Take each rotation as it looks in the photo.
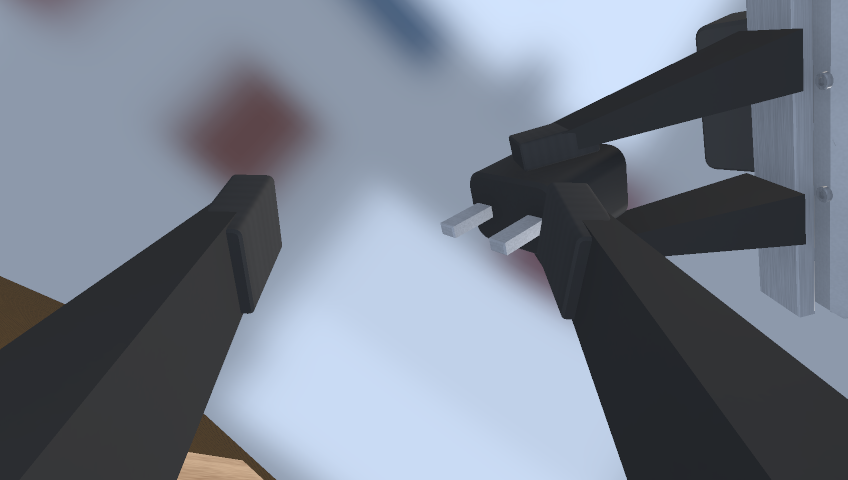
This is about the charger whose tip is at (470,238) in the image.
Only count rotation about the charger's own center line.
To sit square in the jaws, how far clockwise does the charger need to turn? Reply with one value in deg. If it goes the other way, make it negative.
-5.4
